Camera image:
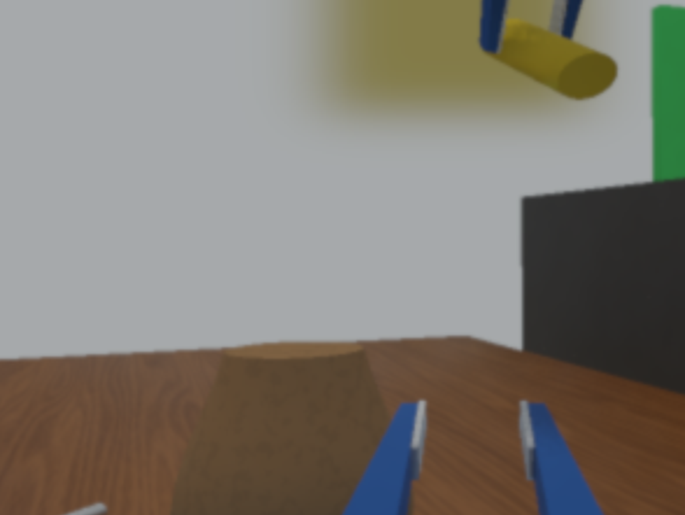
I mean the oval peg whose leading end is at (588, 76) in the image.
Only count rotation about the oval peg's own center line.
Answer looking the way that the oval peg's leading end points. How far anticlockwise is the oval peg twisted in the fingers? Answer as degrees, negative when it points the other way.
-16
